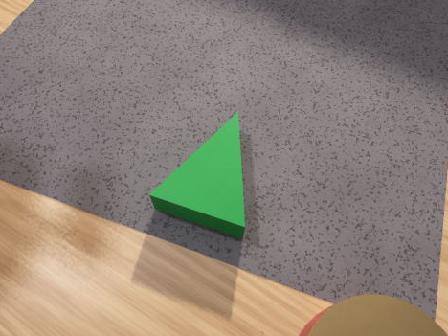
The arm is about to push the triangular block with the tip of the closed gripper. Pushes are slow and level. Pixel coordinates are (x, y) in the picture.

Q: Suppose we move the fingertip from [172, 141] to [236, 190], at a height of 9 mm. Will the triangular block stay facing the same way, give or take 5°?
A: No.
